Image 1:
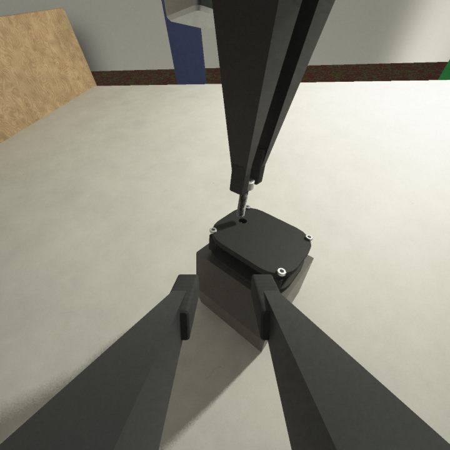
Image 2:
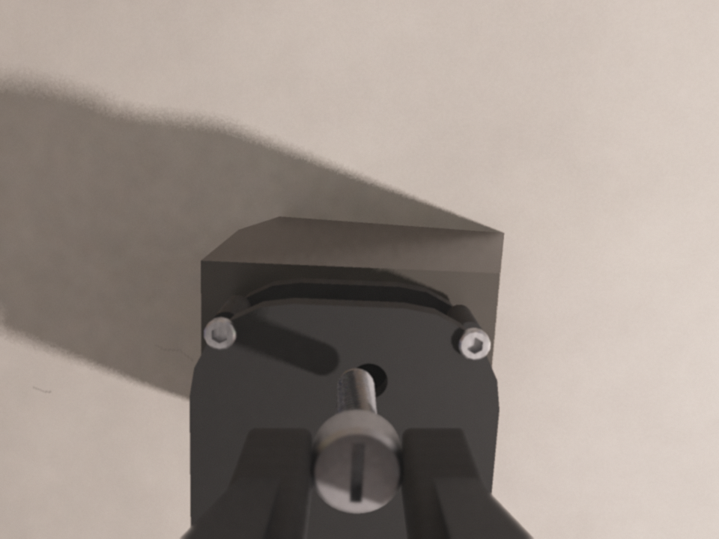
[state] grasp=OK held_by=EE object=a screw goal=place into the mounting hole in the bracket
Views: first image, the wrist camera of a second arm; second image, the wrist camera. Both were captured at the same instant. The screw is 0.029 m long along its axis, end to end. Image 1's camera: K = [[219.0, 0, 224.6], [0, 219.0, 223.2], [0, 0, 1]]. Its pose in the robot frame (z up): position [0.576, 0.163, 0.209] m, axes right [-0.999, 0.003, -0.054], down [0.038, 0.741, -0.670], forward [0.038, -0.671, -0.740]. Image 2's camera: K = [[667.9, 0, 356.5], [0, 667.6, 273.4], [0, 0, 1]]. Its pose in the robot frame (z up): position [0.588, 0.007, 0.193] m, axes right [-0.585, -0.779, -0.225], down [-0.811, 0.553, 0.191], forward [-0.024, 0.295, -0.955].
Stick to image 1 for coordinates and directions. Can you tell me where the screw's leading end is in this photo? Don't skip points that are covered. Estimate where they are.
[240, 214]
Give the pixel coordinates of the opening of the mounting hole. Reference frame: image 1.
[242, 220]
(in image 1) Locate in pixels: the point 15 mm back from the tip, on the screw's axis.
[243, 197]
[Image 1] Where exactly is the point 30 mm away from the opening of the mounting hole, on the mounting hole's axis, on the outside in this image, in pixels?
[248, 185]
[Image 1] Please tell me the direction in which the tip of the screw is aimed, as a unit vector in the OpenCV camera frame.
[-0.09, 0.79, 0.60]
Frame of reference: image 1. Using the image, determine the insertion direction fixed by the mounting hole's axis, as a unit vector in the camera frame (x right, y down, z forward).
[-0.09, 0.79, 0.61]
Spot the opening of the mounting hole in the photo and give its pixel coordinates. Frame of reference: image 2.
[368, 381]
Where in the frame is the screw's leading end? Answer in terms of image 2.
[355, 384]
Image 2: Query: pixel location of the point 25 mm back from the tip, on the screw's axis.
[356, 457]
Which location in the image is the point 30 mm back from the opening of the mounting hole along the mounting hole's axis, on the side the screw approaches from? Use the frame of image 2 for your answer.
[373, 466]
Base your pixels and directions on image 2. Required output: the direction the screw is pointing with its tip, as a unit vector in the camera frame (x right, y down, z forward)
[-0.01, -0.21, 0.98]
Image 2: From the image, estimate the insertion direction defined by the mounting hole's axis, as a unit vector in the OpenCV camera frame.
[0.00, -0.21, 0.98]
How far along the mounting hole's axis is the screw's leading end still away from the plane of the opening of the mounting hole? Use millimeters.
5.9 mm
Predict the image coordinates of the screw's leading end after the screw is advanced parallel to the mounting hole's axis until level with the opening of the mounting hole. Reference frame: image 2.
[355, 372]
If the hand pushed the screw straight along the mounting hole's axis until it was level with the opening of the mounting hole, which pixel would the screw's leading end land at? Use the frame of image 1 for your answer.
[239, 221]
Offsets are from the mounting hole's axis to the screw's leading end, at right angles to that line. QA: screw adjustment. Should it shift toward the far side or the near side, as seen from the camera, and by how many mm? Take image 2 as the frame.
Far side, 1.7 mm
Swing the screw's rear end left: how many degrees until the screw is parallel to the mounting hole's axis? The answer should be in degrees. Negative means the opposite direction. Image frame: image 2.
0
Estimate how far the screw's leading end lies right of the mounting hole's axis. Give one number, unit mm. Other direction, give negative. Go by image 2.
-2.2
